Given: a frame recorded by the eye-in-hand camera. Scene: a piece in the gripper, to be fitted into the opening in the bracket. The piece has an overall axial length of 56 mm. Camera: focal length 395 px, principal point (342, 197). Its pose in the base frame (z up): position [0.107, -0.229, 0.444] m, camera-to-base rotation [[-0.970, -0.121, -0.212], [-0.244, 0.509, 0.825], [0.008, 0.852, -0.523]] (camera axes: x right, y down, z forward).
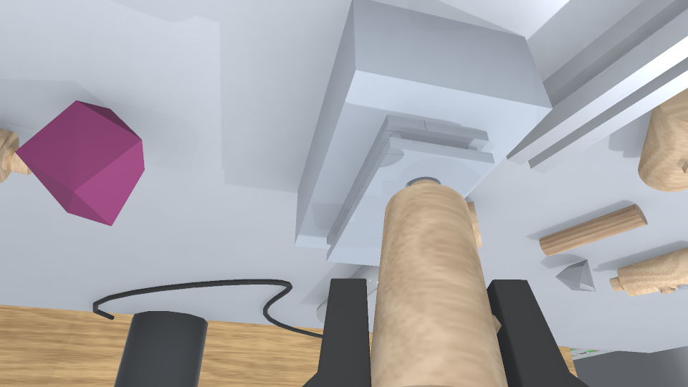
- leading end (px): (424, 193)
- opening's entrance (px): (422, 186)
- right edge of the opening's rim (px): (440, 184)
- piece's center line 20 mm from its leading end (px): (428, 250)
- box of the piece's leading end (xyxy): [407, 179, 442, 205]
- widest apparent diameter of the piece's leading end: 36 px
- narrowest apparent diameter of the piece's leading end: 26 px
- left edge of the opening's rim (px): (404, 189)
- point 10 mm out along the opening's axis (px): (426, 215)
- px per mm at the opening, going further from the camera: 1.7
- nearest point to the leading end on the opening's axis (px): (426, 212)
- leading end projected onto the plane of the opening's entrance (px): (421, 165)

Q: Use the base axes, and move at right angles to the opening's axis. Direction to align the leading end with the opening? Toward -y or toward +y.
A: +y

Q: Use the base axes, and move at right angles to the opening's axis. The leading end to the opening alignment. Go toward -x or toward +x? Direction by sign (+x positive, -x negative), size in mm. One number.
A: -5

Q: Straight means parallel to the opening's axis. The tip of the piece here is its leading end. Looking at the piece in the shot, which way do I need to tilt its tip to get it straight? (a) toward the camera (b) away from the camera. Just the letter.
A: a

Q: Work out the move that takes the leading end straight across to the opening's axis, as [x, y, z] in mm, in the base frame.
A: [-4.9, 10.0, 0.0]

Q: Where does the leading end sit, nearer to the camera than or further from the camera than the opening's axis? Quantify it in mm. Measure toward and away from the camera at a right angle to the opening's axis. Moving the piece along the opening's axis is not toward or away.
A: 11 mm nearer

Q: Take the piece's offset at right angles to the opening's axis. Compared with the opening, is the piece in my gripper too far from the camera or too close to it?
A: It's too close to the camera.

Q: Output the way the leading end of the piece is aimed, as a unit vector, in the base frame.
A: [-0.18, 0.23, -0.96]

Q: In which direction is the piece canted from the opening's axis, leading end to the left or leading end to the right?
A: right

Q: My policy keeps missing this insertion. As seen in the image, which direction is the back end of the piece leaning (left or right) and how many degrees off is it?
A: Left, 3 degrees
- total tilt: 17°
